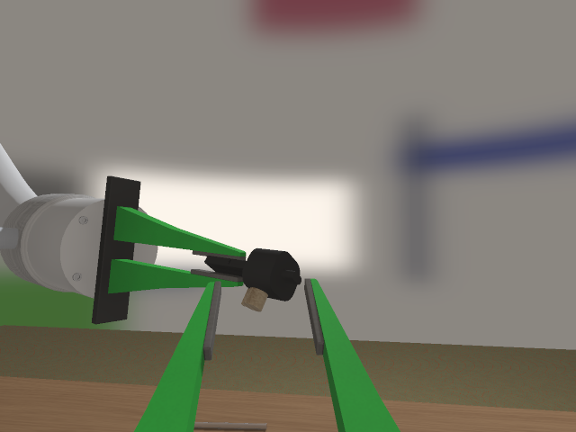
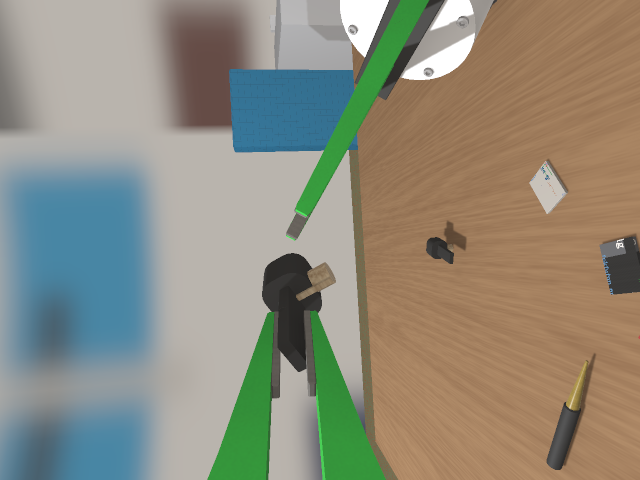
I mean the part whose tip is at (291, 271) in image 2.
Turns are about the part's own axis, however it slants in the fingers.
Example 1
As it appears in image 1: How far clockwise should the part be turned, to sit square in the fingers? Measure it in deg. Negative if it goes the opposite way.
-31
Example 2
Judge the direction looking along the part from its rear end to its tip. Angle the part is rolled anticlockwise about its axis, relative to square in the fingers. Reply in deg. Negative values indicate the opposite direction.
31
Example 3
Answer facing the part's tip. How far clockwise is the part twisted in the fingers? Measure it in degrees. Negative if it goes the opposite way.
31
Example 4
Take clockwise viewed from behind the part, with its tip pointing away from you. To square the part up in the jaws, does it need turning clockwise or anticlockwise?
clockwise
